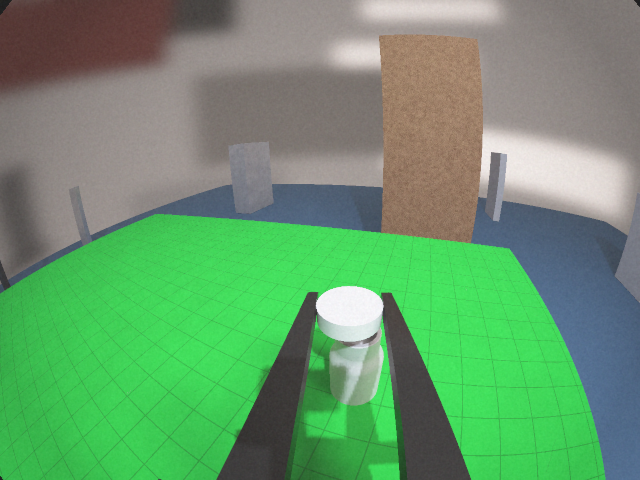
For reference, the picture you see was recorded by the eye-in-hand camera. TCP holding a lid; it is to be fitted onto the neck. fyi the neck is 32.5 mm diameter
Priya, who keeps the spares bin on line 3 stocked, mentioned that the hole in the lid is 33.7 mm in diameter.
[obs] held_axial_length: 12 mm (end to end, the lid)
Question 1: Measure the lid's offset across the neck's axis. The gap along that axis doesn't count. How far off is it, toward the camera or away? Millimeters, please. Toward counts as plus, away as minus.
+12.5 mm
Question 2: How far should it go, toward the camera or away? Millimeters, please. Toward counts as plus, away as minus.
-12.5 mm
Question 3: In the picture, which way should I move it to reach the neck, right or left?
right
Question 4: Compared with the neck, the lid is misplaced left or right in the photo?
Left
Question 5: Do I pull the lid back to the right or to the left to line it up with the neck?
right
